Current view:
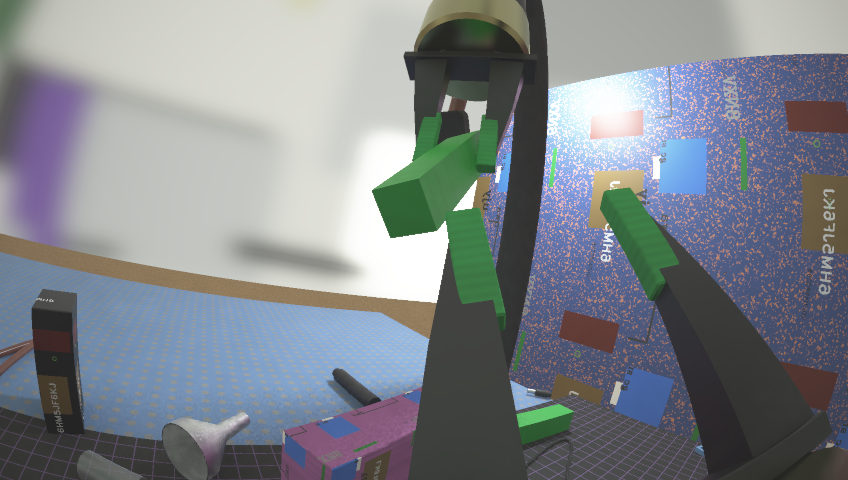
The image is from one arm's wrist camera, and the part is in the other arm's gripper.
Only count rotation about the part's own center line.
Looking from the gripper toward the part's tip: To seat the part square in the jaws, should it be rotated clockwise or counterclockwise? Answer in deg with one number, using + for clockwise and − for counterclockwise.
-19.1
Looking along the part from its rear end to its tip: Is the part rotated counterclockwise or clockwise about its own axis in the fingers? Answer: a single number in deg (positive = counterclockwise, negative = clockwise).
-19.1
